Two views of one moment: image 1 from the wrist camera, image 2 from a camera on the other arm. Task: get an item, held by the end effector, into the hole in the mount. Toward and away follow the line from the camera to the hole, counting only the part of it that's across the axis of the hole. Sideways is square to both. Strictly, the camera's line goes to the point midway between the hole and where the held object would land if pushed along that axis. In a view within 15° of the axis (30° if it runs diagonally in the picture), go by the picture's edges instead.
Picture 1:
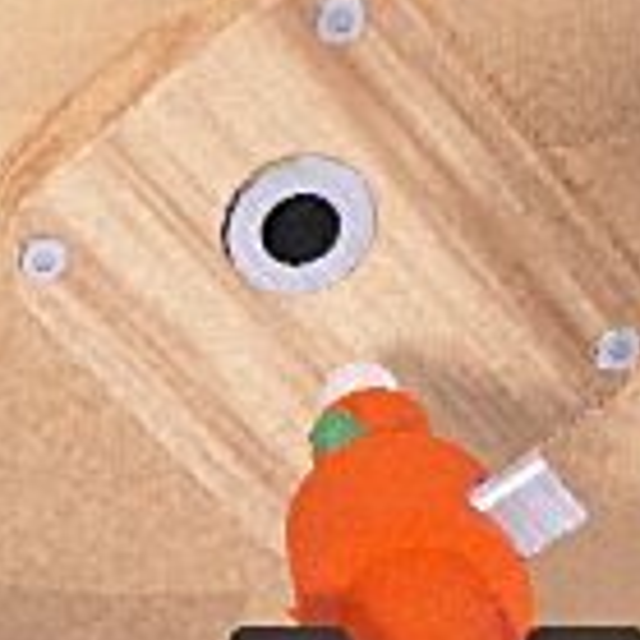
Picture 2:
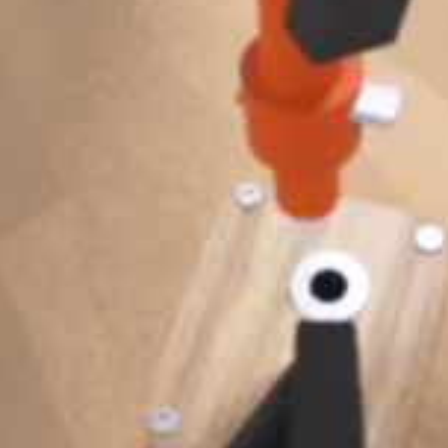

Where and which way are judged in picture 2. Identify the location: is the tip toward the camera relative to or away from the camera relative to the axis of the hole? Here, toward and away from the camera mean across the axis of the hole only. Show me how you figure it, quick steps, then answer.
Picture 2: tip at x=308, y=230, hole at x=328, y=285
Picture 1: tip at x=358, y=394, hole at x=300, y=229
Let g be the gap along the axis, d the offset away from picture 2's camera, and s the offset to the right in picture 2
s ≈ -2.6 mm
In picture 2 it looks 8.9 mm out along the axis: 0.44 g + 0.9 d + 0.01 s = 8.9
In picture 1 it looks 14.9 mm out along the axis: 0.48 g - 0.7 d - 0.54 s = 14.9
Solving: g = 24.9 mm, d = -2.2 mm
Answer: toward
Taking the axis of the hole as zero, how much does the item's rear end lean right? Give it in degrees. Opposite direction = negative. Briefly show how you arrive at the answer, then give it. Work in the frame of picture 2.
Tip at x=308, y=230
30 mm back along its center line: x=303, y=101
If it were straight, that would be at x=299, y=123
The difference has a component of 5.7 px right
At about 7.43 px/mm, that's 5.7 / 7.43 = 0.8 mm
Its rear end leans asin(0.8 / 30) = 2° that way, so its tip points left
Answer: 2
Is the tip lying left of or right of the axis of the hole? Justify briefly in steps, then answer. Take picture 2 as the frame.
Tip at x=308, y=230, hole at x=328, y=285
Gap along the axis ≈ 25.0 mm
Pushed straight in, it lands at x=315, y=298
Its miss has a component of 14.8 px left
Scale that way ≈ 5.67 px/mm
Offset = 14.8 / 5.67 = 2.6 mm
Answer: left
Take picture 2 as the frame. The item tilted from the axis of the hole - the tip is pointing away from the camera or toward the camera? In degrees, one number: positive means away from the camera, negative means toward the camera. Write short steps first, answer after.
If it were straight, the item would be seen about 29° from end-on
It's seen about 36° from end-on
Its rear end leans 36 - 29 = 7° away from the camera, so its tip points toward the camera
Answer: -7
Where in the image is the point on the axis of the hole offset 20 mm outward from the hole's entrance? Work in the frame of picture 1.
x=342, y=331
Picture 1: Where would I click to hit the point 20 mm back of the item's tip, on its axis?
x=387, y=504
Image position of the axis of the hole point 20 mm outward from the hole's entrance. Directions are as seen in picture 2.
x=325, y=231
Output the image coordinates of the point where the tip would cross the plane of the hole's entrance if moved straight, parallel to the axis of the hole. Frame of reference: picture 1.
x=305, y=262
